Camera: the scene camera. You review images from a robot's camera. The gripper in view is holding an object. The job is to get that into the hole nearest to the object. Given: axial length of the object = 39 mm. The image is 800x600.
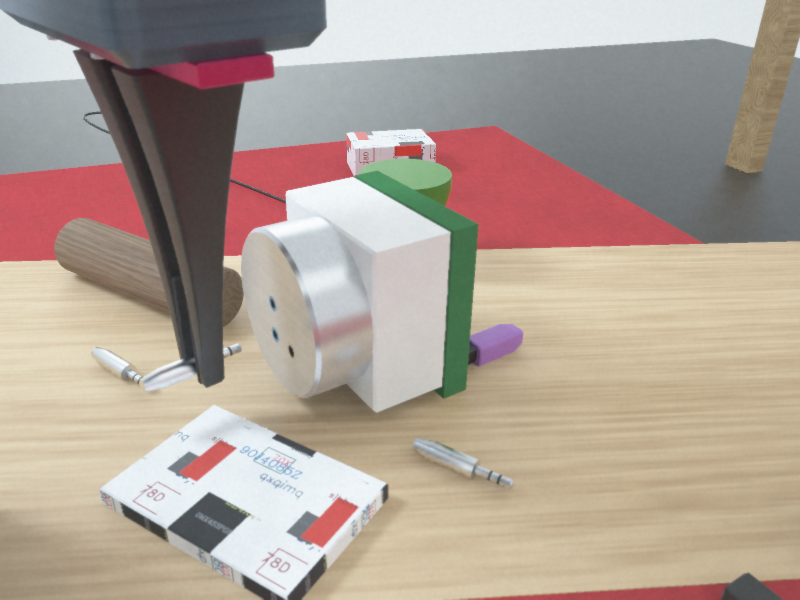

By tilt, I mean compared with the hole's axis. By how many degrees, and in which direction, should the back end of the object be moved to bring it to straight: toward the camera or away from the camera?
6°, away from the camera
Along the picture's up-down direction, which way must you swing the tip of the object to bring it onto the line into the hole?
Downward
